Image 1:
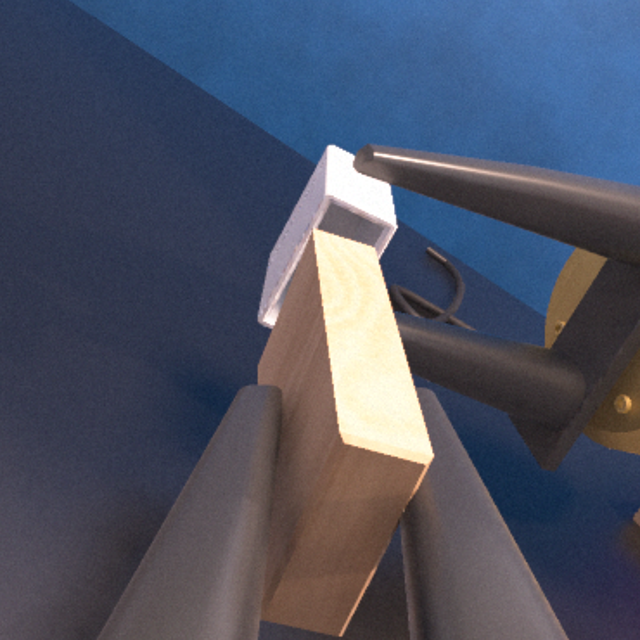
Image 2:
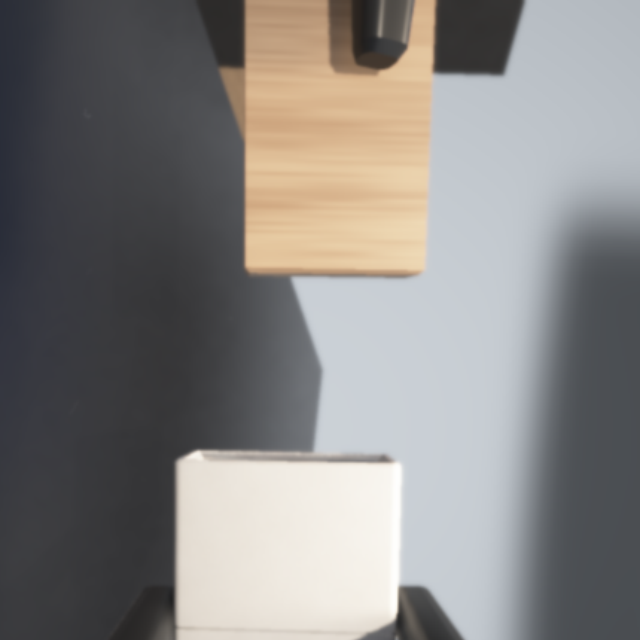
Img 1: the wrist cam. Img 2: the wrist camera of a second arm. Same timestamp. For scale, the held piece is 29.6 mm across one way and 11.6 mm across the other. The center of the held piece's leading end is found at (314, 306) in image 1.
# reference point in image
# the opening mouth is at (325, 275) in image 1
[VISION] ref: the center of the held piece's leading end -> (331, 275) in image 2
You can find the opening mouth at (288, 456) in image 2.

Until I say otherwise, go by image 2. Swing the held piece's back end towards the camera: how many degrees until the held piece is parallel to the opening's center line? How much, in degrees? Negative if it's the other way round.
-6
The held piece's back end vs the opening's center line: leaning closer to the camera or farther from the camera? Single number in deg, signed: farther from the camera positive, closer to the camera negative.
-6
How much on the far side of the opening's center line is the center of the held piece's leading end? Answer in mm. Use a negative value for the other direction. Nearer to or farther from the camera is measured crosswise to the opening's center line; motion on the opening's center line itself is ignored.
4.9
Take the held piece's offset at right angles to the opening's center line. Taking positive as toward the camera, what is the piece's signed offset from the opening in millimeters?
-4.9 mm
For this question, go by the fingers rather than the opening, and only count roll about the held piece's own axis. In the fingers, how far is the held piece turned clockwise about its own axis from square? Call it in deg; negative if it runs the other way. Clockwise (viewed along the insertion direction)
20
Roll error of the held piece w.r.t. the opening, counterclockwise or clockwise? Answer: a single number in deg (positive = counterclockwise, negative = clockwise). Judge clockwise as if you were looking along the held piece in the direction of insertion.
6
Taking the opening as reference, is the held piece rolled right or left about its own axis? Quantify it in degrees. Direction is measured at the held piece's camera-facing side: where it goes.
6° right
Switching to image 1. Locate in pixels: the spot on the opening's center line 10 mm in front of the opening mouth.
(324, 295)
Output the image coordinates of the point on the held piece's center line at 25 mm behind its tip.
(323, 387)
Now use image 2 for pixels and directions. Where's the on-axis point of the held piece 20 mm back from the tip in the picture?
(333, 153)
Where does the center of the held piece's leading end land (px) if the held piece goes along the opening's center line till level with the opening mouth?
(328, 454)
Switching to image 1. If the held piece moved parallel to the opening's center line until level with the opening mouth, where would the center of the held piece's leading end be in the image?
(318, 240)
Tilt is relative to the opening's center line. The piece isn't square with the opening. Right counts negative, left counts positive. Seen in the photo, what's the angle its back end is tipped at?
-5°
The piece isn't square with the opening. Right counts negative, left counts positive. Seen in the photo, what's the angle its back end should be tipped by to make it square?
5°
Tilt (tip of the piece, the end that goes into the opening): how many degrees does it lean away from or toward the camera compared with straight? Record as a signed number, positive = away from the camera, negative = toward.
-2°
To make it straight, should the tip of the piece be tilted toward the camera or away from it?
The tip should be tilted 2° away from the camera.
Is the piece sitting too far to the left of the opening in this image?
Yes
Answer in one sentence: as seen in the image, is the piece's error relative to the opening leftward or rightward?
Its error is leftward.
